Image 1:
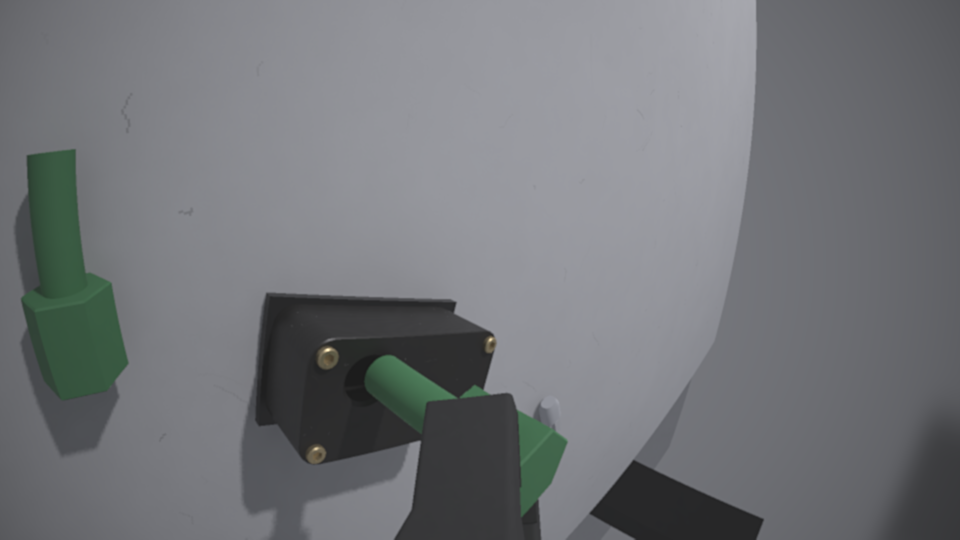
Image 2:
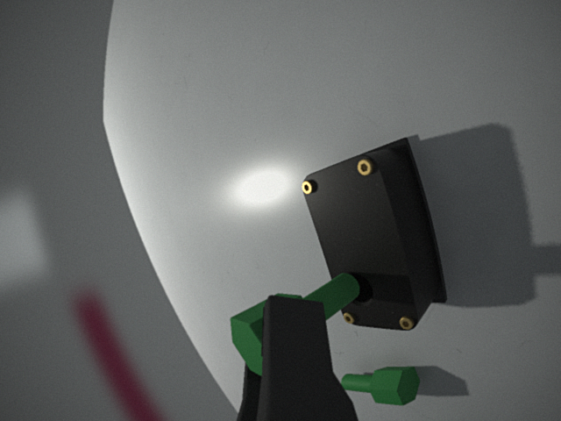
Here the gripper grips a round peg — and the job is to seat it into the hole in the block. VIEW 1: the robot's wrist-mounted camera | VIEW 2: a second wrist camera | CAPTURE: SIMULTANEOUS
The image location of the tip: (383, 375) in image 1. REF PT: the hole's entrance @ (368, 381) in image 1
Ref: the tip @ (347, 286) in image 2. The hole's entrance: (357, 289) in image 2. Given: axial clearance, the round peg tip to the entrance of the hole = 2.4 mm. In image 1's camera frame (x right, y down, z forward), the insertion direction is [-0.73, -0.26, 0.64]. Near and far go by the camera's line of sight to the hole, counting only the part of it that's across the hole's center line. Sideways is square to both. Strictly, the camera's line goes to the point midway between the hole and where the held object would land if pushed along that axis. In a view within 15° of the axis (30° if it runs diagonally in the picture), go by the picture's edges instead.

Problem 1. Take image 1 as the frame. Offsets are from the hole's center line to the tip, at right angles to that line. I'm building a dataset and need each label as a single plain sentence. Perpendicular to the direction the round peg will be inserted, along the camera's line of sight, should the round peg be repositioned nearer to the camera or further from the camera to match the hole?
It should be repositioned nearer to the camera.

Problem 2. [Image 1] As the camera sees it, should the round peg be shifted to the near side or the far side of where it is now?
the near side

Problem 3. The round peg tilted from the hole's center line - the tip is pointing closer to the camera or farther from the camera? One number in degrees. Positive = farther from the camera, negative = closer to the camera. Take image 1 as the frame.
-2.1

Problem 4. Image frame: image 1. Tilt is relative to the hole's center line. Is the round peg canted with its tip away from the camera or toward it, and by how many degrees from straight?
Tip toward the camera, 2.1°

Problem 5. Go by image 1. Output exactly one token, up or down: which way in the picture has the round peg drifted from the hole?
up
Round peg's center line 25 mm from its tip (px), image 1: (438, 415)
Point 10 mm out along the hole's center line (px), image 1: (387, 397)
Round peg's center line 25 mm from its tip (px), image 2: (312, 311)
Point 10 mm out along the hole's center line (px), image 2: (344, 300)
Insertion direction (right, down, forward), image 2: [0.73, -0.27, 0.63]
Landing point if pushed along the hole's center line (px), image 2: (350, 283)
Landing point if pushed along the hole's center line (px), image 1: (378, 372)
